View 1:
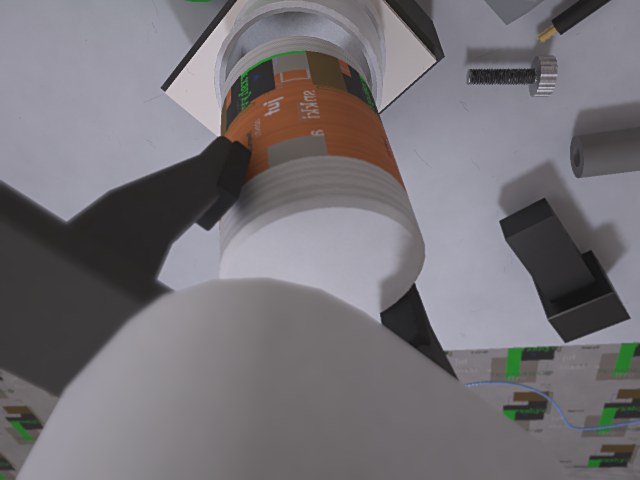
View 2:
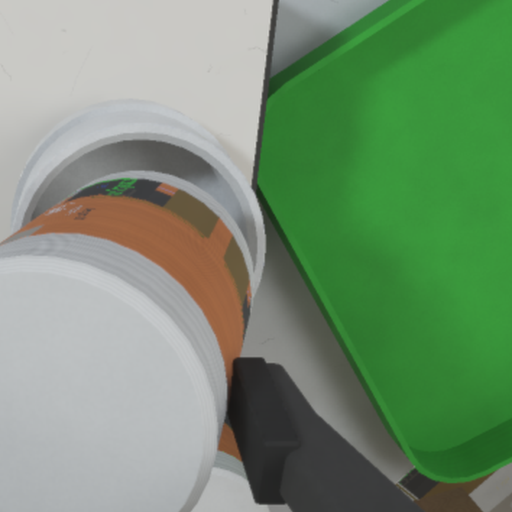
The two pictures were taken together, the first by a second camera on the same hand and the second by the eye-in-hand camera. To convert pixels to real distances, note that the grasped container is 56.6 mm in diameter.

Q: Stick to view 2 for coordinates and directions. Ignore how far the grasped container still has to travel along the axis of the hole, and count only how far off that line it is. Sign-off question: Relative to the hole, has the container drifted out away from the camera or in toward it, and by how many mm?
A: Out away from the camera, 2.1 mm
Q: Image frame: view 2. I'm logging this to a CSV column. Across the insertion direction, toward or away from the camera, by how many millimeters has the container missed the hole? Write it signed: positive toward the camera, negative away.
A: -2.1
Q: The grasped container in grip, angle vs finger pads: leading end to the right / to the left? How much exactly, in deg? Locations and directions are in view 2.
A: 15.8° right
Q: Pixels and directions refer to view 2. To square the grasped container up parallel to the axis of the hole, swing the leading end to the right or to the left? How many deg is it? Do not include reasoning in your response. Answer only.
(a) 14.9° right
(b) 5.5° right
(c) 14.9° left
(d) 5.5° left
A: c
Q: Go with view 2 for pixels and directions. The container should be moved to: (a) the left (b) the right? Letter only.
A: b
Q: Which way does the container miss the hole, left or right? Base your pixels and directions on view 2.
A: left
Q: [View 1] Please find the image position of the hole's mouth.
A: (297,91)
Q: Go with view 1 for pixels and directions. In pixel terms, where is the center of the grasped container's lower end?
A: (296,104)
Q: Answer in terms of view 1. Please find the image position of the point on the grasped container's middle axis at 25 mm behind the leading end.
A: (302,144)
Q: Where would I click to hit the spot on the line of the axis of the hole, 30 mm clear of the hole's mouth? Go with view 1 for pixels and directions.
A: (287,122)
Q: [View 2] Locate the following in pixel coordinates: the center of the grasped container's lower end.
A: (141,283)
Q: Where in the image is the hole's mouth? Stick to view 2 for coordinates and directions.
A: (137,257)
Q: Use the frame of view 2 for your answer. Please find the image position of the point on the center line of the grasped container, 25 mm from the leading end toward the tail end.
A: (120,313)
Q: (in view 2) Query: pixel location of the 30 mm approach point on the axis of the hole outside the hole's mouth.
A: (146,289)
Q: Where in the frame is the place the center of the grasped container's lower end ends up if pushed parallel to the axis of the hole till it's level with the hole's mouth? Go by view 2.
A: (136,265)
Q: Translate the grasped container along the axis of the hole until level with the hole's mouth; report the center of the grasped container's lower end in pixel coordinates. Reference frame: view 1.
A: (301,88)
